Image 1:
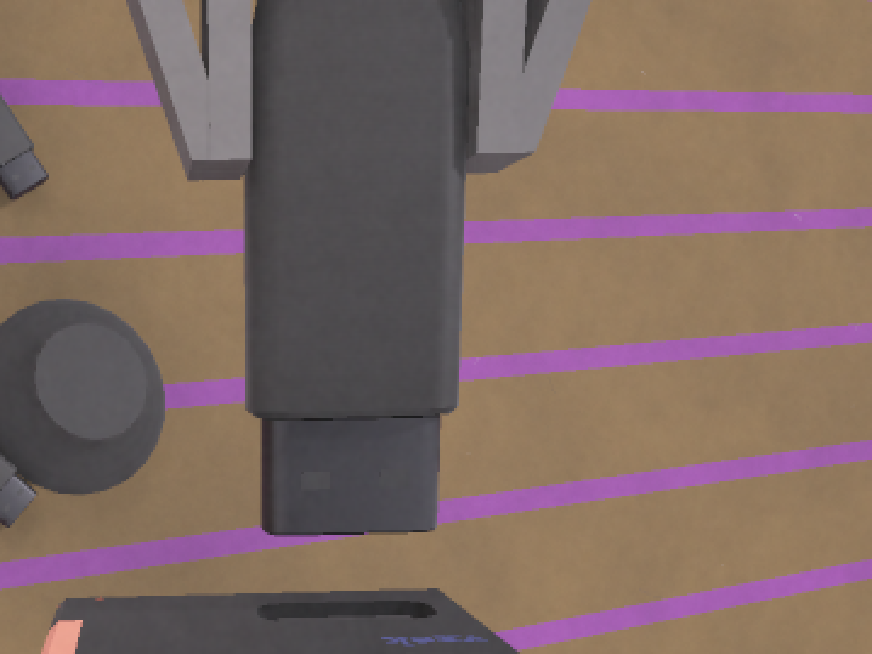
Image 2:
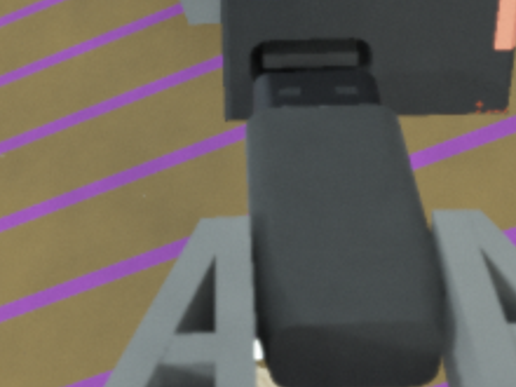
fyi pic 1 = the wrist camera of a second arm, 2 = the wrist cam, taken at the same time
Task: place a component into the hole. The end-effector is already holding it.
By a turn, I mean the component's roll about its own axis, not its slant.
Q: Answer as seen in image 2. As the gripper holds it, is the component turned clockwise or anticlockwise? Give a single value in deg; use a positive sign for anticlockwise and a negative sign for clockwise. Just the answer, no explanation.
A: 0

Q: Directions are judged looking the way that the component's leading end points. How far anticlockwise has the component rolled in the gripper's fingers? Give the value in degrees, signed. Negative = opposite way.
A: 0

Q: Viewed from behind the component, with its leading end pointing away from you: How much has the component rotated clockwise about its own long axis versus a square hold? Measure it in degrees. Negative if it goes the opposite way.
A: 0
